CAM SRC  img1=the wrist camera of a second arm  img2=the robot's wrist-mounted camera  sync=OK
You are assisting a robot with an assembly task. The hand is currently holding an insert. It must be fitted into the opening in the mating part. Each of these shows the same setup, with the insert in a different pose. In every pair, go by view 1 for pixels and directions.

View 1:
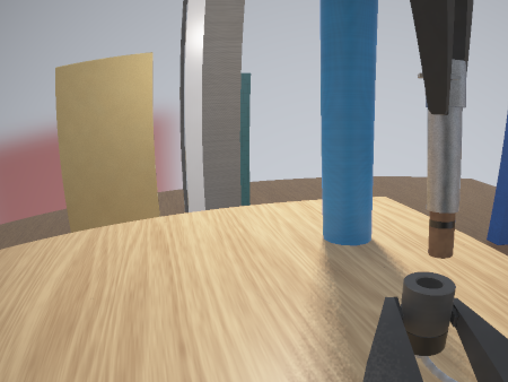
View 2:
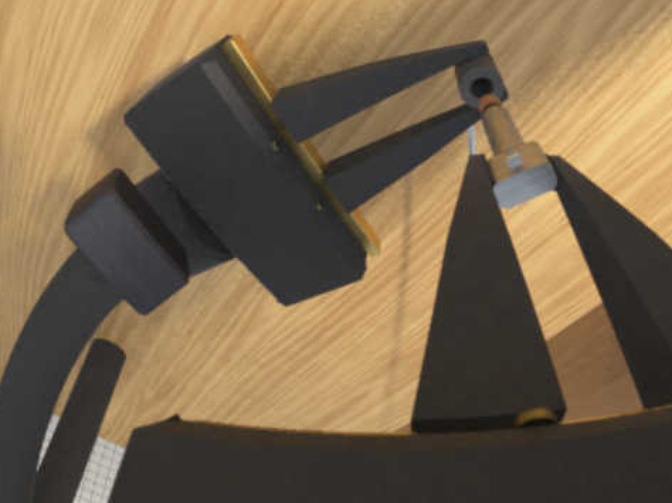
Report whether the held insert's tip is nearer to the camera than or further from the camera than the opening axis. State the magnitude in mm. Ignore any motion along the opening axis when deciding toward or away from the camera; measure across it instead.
further, 1.2 mm
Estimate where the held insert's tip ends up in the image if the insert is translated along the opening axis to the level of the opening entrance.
(436, 281)
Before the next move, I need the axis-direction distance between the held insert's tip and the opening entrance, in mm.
9.7 mm

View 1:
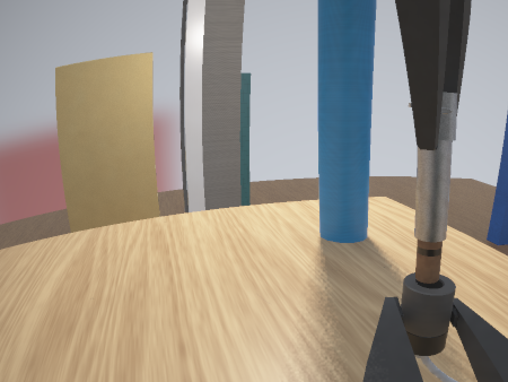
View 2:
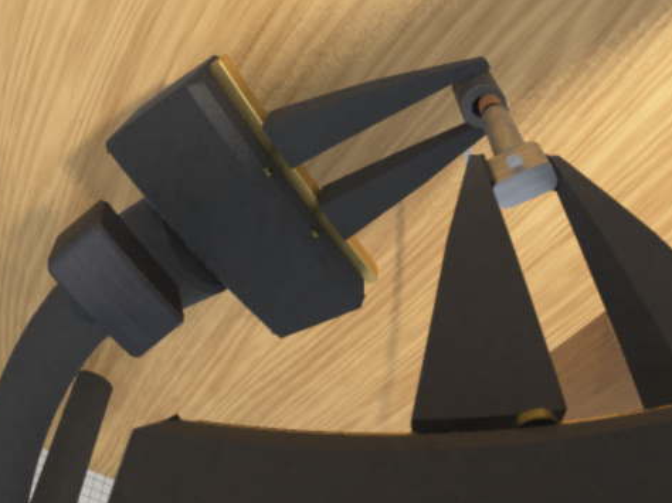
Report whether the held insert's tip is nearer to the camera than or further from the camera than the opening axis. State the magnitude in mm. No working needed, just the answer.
further, 2.1 mm
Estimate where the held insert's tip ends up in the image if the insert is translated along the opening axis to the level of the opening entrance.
(427, 279)
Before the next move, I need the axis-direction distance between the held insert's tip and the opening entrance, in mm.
0.4 mm

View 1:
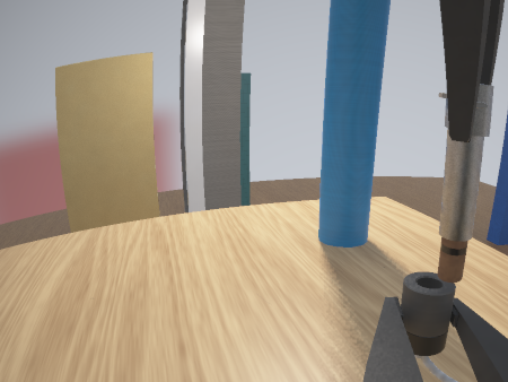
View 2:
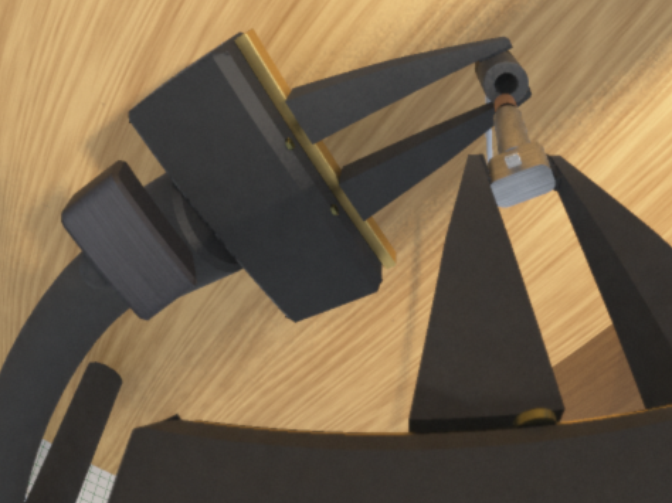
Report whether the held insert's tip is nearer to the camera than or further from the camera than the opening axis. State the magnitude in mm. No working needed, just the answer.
nearer, 1.8 mm
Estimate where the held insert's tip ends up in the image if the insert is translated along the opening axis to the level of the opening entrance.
(448, 287)
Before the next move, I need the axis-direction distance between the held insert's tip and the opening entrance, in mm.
3.9 mm

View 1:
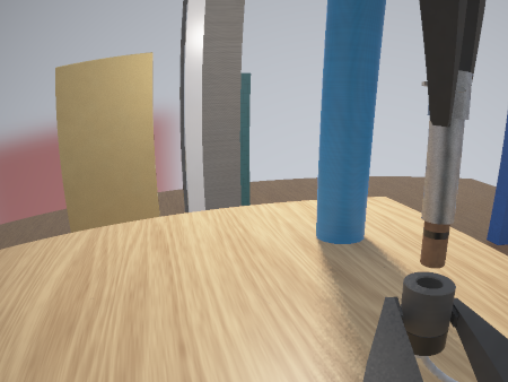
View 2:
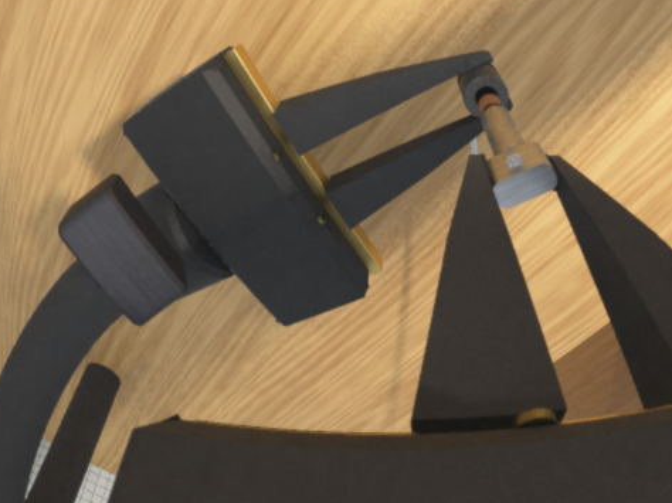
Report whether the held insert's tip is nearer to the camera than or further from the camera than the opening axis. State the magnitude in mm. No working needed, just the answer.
0.0 mm
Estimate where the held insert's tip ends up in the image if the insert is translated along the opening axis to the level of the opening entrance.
(429, 282)
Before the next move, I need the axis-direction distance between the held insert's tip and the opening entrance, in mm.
6.6 mm

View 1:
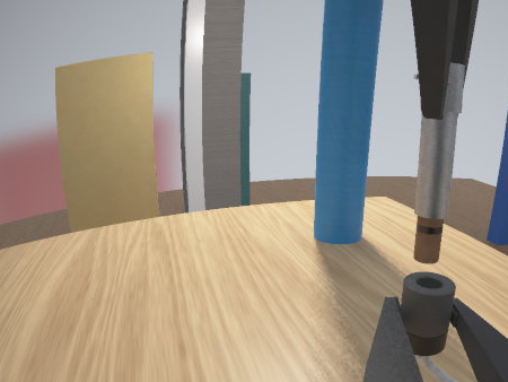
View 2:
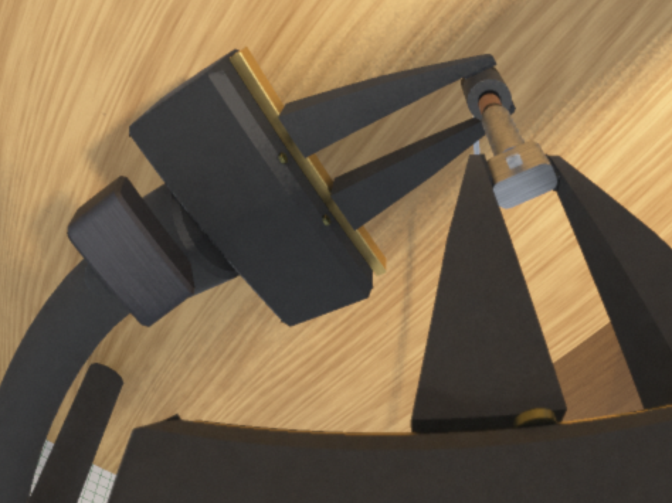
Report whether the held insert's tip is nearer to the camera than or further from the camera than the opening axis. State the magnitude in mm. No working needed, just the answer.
nearer, 1.3 mm
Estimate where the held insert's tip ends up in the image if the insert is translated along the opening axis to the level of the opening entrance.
(423, 282)
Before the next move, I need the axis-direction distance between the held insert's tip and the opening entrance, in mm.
8.4 mm
